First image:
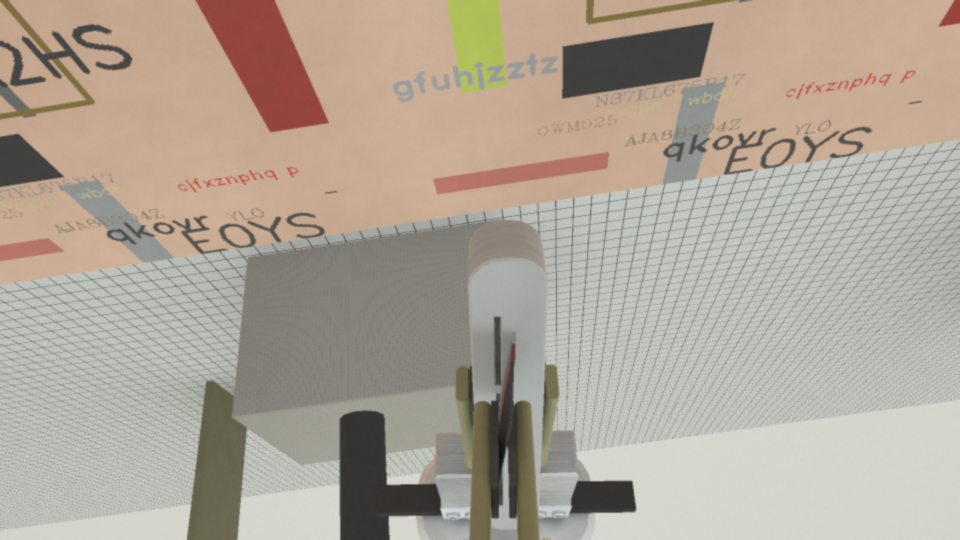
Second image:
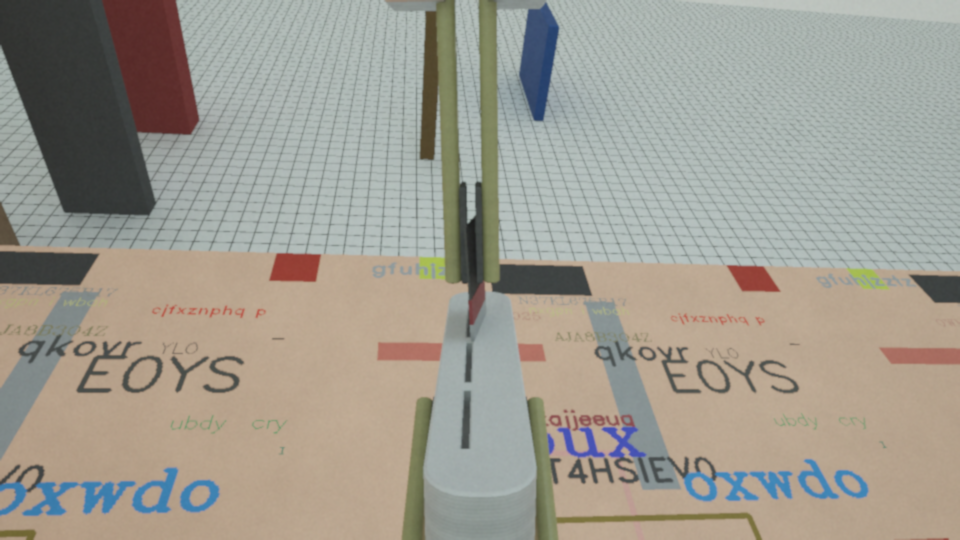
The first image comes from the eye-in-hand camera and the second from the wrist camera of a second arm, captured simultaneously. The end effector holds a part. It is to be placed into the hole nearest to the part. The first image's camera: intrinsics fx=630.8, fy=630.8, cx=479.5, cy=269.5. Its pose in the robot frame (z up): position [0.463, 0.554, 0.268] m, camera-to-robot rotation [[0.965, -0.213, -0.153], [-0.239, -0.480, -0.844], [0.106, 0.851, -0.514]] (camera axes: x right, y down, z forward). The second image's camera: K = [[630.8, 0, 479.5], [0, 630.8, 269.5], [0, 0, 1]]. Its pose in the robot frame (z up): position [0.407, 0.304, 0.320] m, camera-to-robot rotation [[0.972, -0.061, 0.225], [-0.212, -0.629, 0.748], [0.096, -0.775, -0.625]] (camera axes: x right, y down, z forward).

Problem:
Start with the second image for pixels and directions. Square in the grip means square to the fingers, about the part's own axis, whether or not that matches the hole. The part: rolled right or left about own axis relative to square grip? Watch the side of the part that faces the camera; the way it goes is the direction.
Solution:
left
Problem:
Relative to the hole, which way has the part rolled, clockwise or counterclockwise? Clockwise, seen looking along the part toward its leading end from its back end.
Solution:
clockwise
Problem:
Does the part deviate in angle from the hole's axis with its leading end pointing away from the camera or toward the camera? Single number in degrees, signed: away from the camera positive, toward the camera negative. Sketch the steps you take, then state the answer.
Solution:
If it were straight, the part would be seen about 70° from end-on
It's seen about 71° from end-on
Its back end leans 71 - 70 = 1° away from the camera, so its leading end points toward the camera
Final answer: -1
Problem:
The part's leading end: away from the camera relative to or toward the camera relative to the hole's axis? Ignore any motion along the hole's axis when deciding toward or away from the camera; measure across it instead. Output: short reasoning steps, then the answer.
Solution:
The second image: leading end at (479, 326), hole at (470, 321)
The first image: leading end at (507, 365), hole at (497, 352)
Let g be the gap along the axis, d the offset away from the second image's camera, and s the offset to the right in the second image
s ≈ 2.3 mm
In the second image it looks -1.1 mm out along the axis: 0.94 g + 0.34 d = -1.1
In the first image it looks 3.1 mm out along the axis: 0.68 g - 0.73 d = 3.1
Solving: g = 0.3 mm, d = -4.0 mm
Final answer: toward
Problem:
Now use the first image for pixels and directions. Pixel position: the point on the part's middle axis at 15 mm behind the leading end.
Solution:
(505, 412)
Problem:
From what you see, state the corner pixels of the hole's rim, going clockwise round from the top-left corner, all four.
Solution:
(494, 317), (500, 317), (501, 385), (495, 385)
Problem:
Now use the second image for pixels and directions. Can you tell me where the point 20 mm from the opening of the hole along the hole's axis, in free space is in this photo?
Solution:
(470, 245)
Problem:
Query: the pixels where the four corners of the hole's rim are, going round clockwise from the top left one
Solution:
(468, 308), (473, 308), (472, 336), (466, 336)
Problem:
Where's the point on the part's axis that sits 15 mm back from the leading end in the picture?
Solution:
(475, 267)
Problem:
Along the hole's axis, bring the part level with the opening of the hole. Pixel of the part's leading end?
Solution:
(479, 326)
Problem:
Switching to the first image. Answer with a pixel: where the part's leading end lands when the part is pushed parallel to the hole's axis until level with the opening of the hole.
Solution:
(507, 364)
